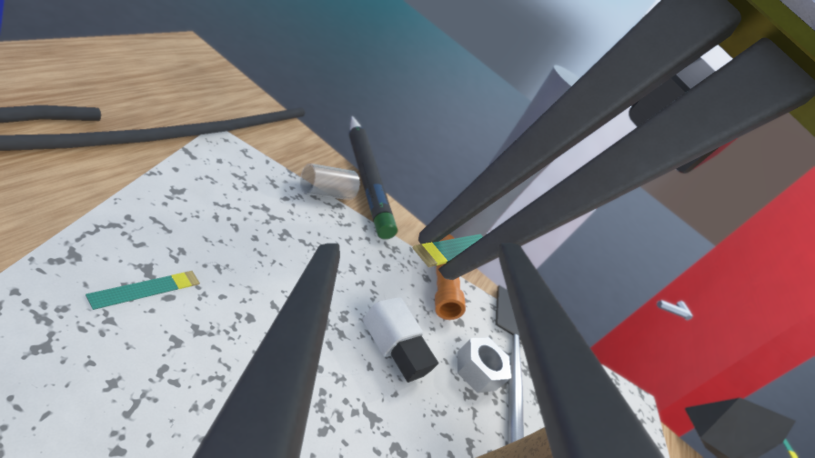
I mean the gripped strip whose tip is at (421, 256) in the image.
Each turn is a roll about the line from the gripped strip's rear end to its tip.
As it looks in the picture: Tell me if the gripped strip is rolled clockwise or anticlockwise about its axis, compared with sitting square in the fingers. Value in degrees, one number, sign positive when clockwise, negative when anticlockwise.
-6.0
